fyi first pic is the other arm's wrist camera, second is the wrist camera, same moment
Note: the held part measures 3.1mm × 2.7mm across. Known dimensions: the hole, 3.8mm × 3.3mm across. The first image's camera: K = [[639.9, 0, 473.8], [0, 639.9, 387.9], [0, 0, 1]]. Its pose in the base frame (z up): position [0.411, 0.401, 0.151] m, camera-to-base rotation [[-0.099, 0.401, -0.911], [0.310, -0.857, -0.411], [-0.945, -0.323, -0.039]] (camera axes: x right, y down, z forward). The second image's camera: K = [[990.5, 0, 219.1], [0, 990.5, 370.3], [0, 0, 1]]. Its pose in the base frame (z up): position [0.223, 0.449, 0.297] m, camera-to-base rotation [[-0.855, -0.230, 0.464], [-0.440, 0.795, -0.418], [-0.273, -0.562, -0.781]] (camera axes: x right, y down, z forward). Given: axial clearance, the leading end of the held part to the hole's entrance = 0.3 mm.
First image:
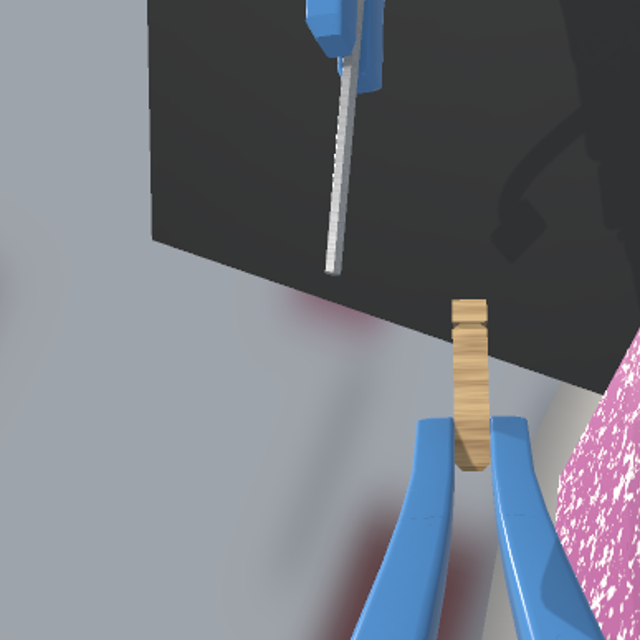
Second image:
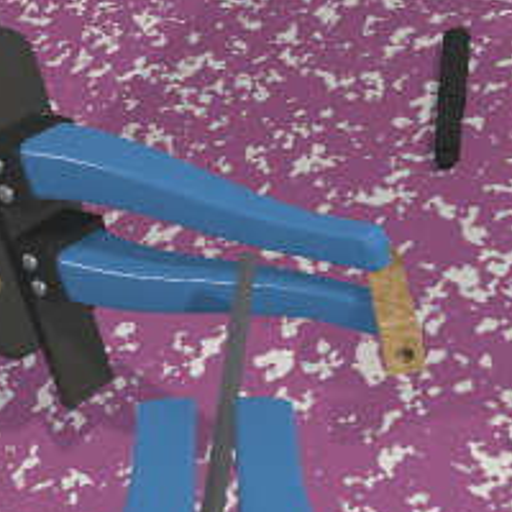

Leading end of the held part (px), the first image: (332, 274)
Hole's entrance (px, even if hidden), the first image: (469, 303)
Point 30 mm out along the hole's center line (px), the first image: (466, 171)
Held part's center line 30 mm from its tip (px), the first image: (346, 110)
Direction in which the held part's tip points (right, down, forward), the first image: [-0.09, 1.00, 0.00]
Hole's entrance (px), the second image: (404, 356)
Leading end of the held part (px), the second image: (248, 258)
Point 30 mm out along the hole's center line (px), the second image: (430, 464)
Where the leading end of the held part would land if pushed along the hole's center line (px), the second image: (248, 257)
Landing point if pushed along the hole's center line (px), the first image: (332, 275)

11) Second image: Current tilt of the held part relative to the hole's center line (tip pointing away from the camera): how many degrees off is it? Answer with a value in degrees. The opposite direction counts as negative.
-6

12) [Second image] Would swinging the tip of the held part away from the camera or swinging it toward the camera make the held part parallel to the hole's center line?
Away

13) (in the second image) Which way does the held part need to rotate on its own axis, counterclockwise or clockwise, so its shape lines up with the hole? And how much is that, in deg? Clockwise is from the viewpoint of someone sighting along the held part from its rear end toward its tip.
Can't tell exactly from this view: somewhere between 9° clockwise and 25° counterclockwise. A closer look or another angle would help.

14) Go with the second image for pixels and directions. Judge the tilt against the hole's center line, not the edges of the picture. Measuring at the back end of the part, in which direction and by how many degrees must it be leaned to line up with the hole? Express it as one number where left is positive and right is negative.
-6°

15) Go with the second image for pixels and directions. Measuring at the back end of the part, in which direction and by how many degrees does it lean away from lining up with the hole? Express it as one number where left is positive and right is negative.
+6°

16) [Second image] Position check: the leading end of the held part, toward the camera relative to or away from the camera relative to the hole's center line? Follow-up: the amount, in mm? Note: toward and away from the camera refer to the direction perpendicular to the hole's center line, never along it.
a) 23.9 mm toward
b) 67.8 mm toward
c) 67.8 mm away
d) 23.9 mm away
a
